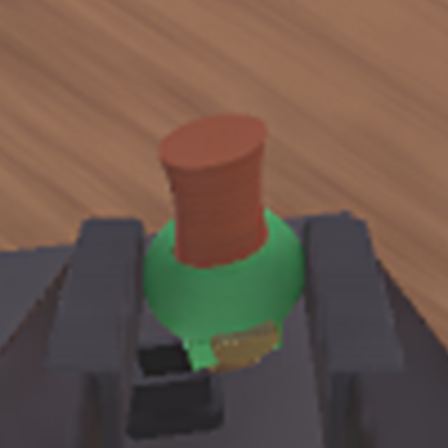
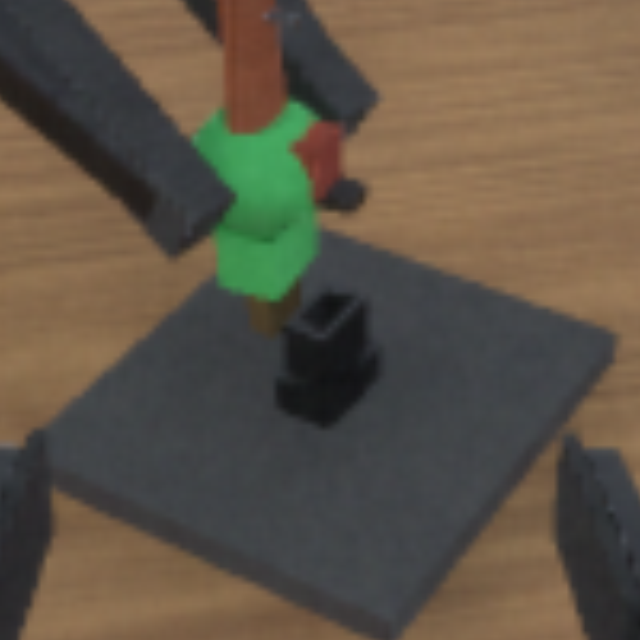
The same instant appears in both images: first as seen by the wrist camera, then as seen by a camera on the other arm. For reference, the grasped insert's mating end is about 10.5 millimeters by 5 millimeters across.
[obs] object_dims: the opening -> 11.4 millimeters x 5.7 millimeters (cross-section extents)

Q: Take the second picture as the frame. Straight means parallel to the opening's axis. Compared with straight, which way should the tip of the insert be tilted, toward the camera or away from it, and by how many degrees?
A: Away from the camera, 2°

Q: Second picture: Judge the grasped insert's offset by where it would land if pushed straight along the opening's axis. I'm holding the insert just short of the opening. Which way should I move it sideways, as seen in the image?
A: Right.

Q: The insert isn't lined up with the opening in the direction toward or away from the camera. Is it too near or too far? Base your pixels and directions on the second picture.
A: Too near

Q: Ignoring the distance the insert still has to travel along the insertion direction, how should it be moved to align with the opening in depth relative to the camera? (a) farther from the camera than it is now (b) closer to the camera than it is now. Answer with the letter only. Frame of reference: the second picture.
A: a

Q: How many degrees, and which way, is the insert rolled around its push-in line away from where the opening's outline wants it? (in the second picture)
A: 8° counterclockwise.
